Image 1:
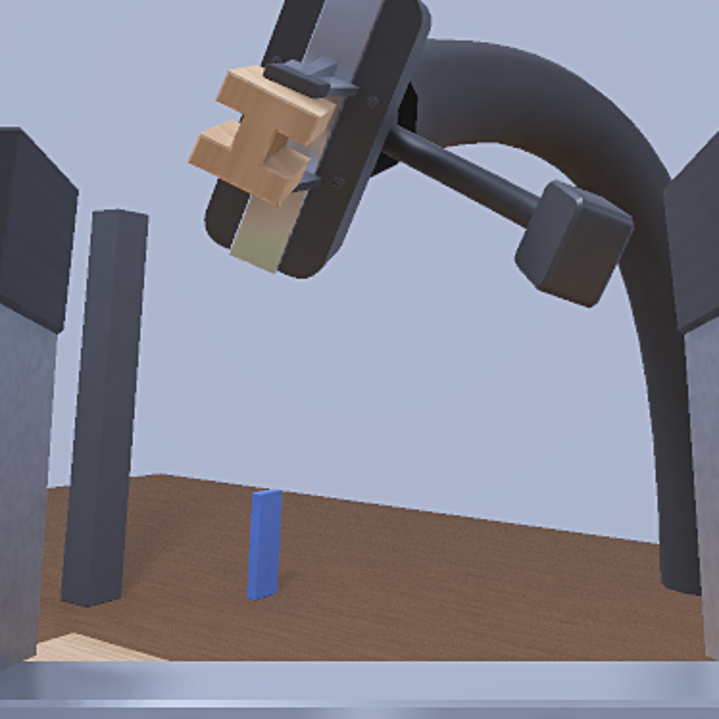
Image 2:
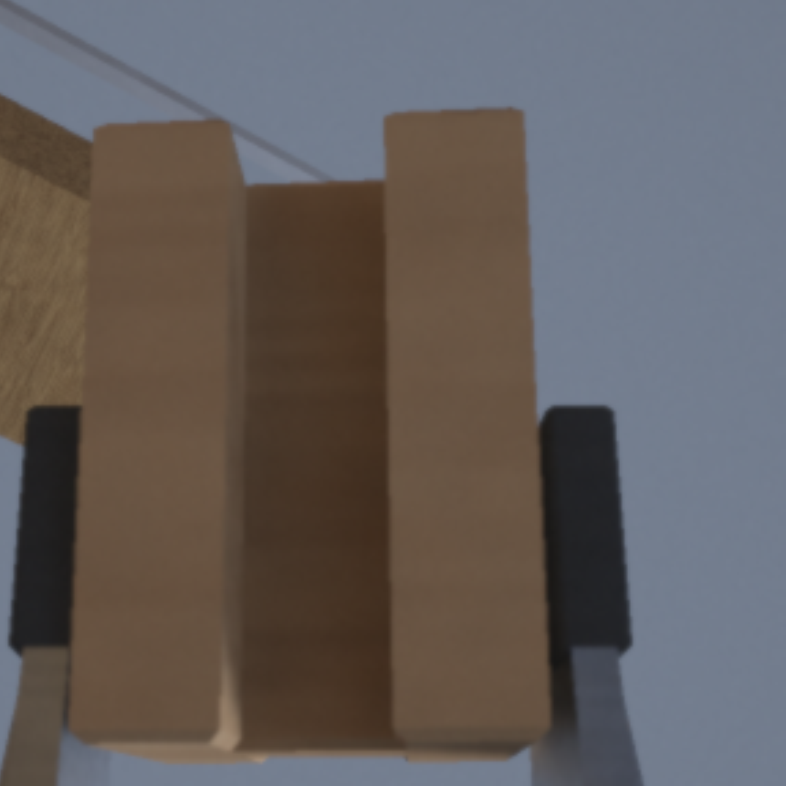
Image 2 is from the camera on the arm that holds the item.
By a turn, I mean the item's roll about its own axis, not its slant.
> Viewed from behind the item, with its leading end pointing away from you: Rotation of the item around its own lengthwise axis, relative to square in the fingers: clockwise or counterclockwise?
counterclockwise
